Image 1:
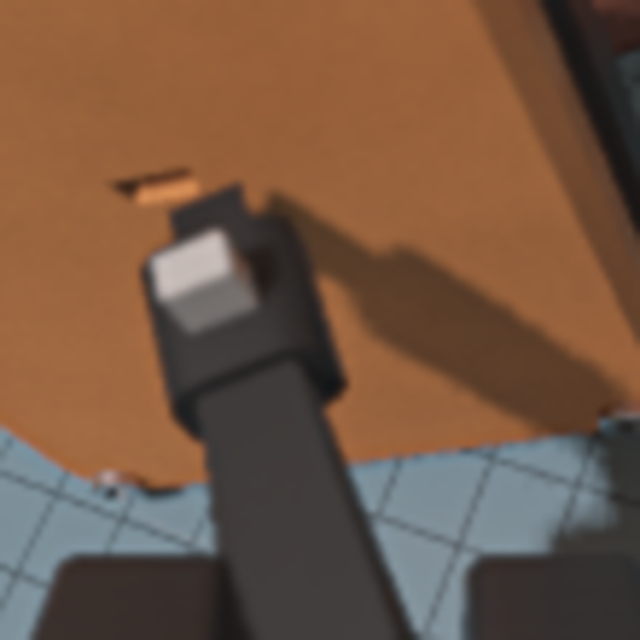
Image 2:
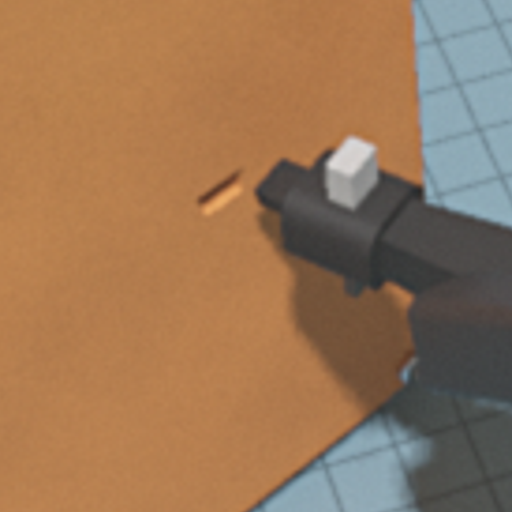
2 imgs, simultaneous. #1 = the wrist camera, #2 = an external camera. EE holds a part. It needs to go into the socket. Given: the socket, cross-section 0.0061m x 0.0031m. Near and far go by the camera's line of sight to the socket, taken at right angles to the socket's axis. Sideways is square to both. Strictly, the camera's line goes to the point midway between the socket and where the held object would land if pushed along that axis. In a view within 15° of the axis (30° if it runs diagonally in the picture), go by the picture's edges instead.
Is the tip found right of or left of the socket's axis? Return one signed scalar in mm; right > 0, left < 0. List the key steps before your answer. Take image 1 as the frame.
Tip at (210, 204), socket at (157, 187)
Gap along the axis ≈ 2.0 mm
Pushed straight in, it lands at (211, 177)
Its miss has a component of 53.8 px right
Scale that way ≈ 15.3 px/mm
Offset = 53.8 / 15.3 = 3.5 mm
So: +3.5
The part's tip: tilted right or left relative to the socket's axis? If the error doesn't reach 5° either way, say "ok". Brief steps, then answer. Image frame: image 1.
Tip at (210, 204)
20 mm back along its center line: (282, 479)
If it were straight, that would be at (192, 506)
The difference has a component of 86.2 px right
At about 17.59 px/mm, that's 86.2 / 17.59 = 4.9 mm
Its tail end leans asin(4.9 / 20) = 14° that way, so its tip points left
So: left
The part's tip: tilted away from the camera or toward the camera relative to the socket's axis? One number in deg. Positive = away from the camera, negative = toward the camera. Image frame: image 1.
+8
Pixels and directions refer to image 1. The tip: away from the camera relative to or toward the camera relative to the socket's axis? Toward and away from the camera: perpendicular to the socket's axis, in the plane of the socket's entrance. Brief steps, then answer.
Image 1: tip at (210, 204), socket at (157, 187)
Image 2: tip at (267, 182), socket at (222, 192)
Let g be the gap along the axis, d the offset away from image 1's camera, and s the offset to the right in image 1
s ≈ 3.5 mm
In image 1 it looks 0.8 mm out along the axis: 0.86 g + 0.51 d - 0.01 s = 0.8
In image 2 it looks -3.6 mm across the axis (down is positive): 0.79 d - 0.62 s = -3.6
Solving: g = 2.0 mm, d = -1.8 mm
So: toward
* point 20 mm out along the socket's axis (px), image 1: (132, 480)
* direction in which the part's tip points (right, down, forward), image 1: [-0.26, -0.74, 0.62]
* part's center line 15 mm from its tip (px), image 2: (400, 239)
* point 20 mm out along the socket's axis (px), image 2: (362, 311)
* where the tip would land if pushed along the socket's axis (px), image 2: (254, 171)
